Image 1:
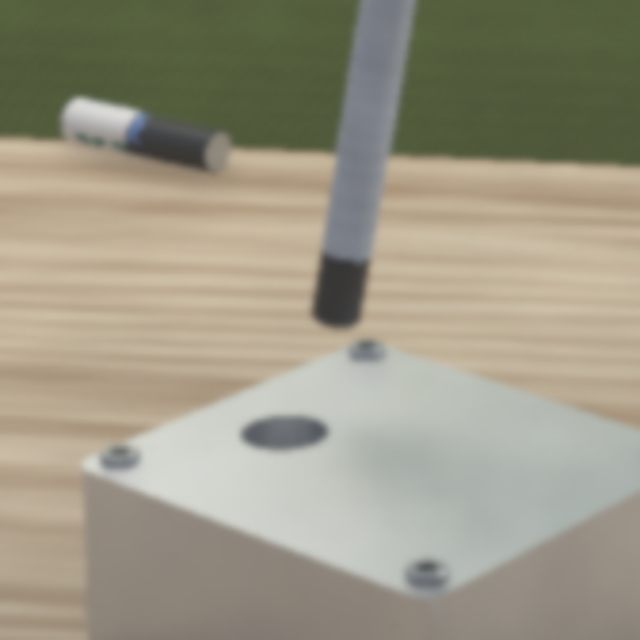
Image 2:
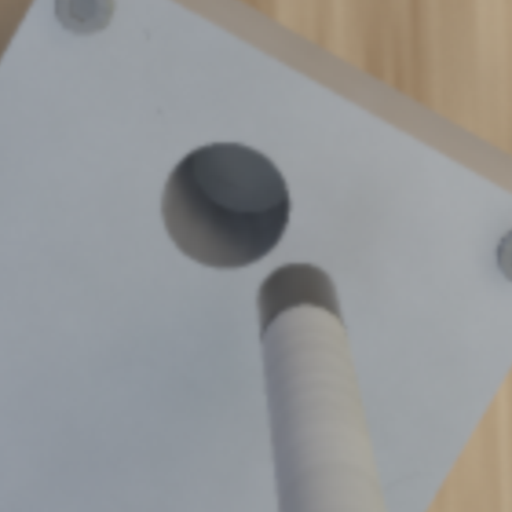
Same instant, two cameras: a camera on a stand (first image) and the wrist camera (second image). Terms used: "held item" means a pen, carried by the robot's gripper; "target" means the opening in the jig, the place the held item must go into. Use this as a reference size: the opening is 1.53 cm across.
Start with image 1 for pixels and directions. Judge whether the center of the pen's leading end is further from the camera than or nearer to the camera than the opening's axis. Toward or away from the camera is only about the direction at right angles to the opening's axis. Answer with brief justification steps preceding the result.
Image 1: leading end at [334, 323], opening at [284, 432]
Image 2: leading end at [296, 297], opening at [225, 205]
Let g be the gap along the axis, d the offset away from image 1's camera, and s the offset to the right in image 1
s ≈ 8.8 mm
In image 1 it looks 18.3 mm out along the axis: 0.92 g + 0.4 d = 18.3
In image 2 it looks 11.2 mm across the axis (right is positive): 0.78 d + 0.63 s = 11.2
Solving: g = 16.7 mm, d = 7.3 mm
Final answer: Further
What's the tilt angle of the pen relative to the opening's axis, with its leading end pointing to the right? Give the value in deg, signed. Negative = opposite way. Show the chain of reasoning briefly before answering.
Leading end at [334, 323]
50 mm back along its center line: [381, 43]
If it were straight, that would be at [331, 46]
The difference has a component of 50.1 px to the right
At about 5.94 px/mm, that's 50.1 / 5.94 = 8.4 mm
Its rear end leans asin(8.4 / 50) = 10° that way, so its leading end points to the left
Final answer: -10
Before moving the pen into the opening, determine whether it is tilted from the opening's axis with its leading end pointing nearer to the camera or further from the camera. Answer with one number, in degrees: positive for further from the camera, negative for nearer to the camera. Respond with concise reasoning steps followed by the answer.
If it were straight, the pen would be seen about 68° from end-on
It's seen about 73° from end-on
Its rear end leans 73 - 68 = 5° further from the camera, so its leading end points nearer to the camera
Final answer: -5
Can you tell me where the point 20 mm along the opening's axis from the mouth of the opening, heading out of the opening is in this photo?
[282, 323]
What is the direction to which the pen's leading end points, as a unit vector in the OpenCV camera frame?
[-0.18, 0.97, 0.13]
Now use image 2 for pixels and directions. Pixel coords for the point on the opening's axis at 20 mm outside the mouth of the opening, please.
[208, 243]
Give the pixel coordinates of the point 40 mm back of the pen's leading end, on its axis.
[326, 477]
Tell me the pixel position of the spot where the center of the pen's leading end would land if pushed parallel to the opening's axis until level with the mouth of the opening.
[304, 261]
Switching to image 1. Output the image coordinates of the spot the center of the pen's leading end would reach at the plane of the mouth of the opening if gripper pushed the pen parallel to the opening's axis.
[335, 413]
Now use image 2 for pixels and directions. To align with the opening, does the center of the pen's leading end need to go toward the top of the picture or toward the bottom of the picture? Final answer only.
Up
